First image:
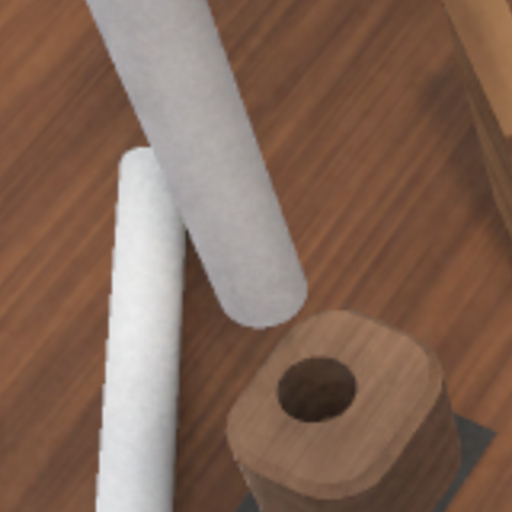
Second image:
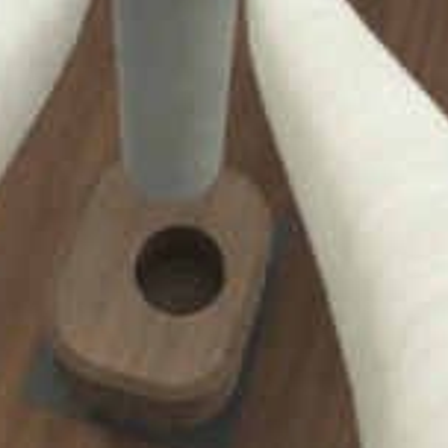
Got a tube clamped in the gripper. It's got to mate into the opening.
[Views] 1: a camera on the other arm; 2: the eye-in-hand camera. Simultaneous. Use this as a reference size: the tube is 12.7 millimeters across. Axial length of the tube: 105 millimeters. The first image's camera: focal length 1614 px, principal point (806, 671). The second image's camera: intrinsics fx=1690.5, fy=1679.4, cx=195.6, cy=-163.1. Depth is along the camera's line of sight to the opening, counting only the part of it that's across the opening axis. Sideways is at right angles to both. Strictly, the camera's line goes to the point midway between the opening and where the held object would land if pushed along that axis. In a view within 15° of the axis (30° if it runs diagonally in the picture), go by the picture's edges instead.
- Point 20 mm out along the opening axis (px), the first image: (289, 318)
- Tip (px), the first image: (263, 291)
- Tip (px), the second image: (172, 153)
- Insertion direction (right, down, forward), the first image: [-0.06, 0.40, 0.91]
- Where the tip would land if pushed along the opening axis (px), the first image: (315, 421)
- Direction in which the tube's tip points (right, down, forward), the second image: [-0.02, 0.48, 0.88]
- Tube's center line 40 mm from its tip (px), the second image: (174, 36)
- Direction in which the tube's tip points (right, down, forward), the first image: [-0.06, 0.40, 0.91]
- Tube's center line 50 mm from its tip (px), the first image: (160, 32)
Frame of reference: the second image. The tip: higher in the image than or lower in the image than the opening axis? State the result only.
Higher
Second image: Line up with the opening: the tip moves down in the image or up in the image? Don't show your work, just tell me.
Down
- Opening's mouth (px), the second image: (180, 270)
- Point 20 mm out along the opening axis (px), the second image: (181, 232)
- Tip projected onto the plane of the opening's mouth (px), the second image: (171, 228)
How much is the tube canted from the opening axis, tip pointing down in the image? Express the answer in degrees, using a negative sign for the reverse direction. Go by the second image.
0.0
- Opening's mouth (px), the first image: (316, 389)
